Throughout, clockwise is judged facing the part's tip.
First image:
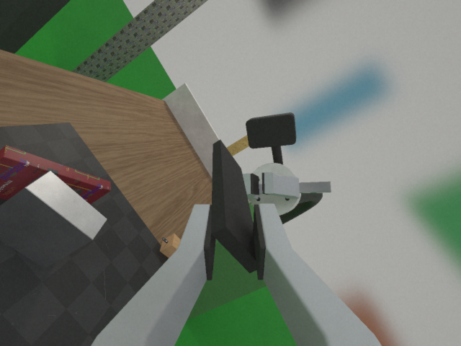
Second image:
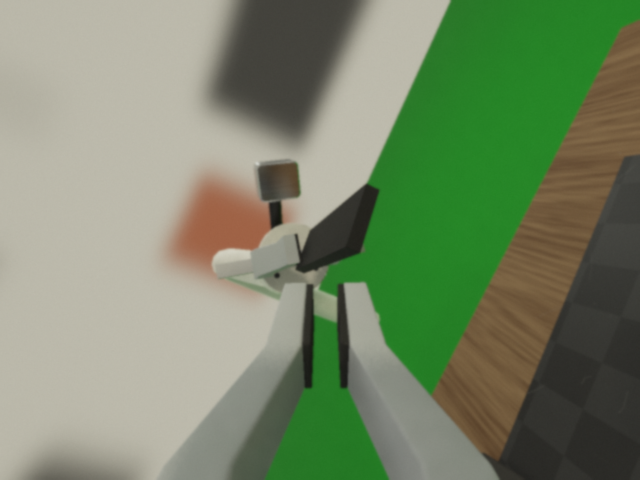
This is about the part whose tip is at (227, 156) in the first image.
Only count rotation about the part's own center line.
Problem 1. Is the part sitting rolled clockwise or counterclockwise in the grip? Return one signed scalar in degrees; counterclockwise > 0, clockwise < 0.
-32

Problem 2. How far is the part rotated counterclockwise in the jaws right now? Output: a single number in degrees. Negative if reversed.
-32

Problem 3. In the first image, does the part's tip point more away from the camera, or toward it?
Away
